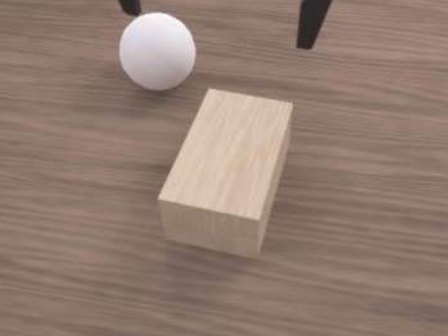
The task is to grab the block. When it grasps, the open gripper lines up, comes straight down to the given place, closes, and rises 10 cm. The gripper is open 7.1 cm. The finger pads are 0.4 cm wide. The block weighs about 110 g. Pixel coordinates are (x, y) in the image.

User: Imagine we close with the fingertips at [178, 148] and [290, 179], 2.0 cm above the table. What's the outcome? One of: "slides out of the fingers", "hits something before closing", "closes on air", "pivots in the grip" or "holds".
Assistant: holds
